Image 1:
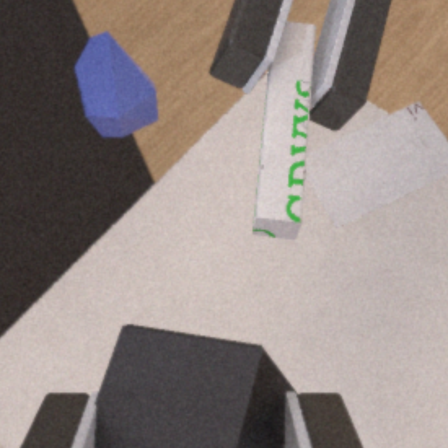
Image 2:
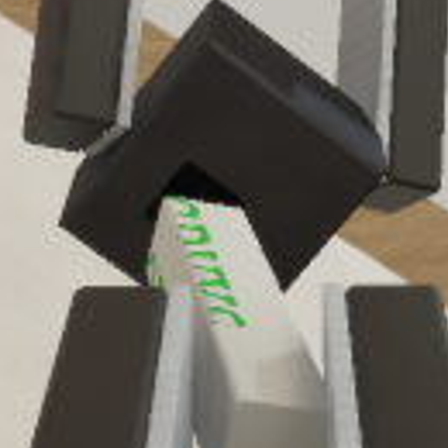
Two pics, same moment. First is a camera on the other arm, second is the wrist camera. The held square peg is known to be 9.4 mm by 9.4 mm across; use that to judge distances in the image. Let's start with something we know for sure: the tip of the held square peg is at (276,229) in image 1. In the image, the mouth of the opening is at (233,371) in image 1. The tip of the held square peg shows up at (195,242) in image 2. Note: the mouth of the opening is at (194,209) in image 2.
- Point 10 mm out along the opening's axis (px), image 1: (246,325)
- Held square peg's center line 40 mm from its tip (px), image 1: (290,67)
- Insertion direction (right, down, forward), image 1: [-0.28, 0.86, -0.42]
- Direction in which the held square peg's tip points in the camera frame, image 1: [-0.11, 0.91, -0.39]
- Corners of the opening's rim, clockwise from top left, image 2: (187,158), (248,203), (201,260), (140,215)
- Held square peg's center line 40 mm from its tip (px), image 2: (258,408)
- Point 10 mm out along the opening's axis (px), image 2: (191,237)
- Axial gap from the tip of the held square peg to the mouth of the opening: 29.6 mm
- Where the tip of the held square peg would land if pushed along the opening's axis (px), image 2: (205,158)
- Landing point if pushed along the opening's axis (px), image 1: (238,362)
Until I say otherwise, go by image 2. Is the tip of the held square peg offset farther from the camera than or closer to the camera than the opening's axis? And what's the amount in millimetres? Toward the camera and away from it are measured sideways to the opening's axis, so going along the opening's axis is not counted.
Closer, 7.0 mm
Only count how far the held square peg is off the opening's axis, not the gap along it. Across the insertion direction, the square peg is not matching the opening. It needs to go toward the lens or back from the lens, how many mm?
Back from the lens, 7.0 mm.
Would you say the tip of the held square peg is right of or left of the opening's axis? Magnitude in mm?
Right, 0.6 mm
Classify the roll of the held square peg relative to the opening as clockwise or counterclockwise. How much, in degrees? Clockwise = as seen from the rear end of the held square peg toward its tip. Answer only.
Counterclockwise, 24.2°
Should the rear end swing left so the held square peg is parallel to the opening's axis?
Yes
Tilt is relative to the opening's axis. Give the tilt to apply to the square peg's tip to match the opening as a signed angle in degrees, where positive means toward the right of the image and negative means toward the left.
+10.3°
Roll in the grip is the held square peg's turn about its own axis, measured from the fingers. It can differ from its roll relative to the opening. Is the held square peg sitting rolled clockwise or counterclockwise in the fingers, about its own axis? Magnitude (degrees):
Clockwise, 14.8°
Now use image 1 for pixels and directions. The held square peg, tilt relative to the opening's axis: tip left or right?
Right
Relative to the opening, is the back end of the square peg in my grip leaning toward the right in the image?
No
